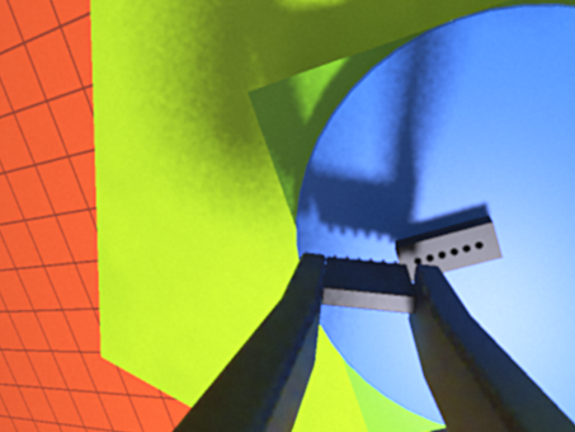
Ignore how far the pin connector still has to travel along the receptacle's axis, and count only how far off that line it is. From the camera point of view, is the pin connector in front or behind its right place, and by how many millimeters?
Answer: Behind, 1.9 mm

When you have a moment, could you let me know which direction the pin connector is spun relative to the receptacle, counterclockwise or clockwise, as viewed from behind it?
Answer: Clockwise

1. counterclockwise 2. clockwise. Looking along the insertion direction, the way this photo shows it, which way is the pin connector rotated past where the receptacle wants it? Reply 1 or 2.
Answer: 2

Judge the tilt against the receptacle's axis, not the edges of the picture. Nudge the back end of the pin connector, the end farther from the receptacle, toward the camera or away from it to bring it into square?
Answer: Away from it

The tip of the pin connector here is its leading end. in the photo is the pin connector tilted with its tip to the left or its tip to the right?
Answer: left

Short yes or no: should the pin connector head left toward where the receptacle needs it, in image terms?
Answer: No
